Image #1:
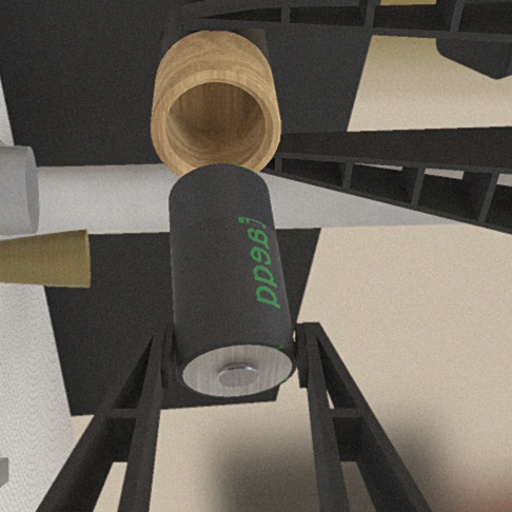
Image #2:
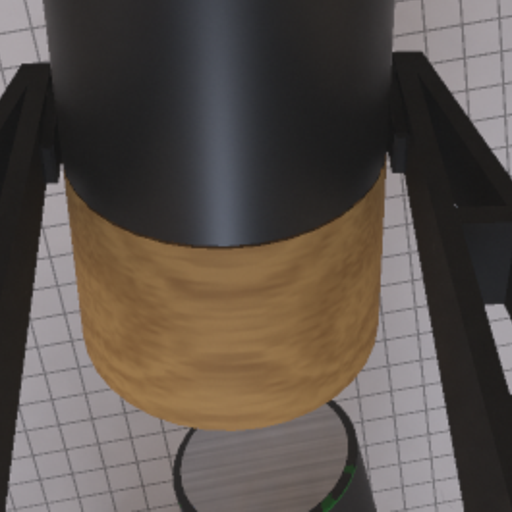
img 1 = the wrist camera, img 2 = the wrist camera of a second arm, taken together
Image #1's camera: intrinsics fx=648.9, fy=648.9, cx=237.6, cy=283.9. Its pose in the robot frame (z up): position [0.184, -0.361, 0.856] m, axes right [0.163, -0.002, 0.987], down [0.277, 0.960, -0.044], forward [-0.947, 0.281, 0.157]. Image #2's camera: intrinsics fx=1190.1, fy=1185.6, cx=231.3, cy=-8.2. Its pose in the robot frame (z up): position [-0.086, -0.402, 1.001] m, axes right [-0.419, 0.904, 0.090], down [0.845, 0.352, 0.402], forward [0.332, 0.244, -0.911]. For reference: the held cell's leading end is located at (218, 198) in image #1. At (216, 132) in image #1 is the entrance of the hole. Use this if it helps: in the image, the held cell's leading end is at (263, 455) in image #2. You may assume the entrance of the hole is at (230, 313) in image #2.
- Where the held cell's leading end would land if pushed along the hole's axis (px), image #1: (217, 144)
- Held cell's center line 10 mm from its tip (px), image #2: (279, 504)
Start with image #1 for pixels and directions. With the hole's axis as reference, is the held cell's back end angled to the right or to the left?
Right
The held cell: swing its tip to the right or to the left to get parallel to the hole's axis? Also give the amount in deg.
Right, 3°
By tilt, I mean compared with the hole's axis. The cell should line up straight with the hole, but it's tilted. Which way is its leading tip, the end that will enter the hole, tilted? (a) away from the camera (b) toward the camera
b
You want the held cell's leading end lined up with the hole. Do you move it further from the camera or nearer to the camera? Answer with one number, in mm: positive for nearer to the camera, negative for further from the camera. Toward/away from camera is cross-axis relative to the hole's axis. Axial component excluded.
+4
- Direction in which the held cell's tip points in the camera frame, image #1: [-0.10, -0.82, 0.57]
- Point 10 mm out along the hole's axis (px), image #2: (232, 369)
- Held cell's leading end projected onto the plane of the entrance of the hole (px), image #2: (261, 313)
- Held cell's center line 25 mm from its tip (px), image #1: (227, 277)
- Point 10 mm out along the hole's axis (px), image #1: (216, 151)
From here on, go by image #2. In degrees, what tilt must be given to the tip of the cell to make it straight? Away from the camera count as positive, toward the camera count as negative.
-3°
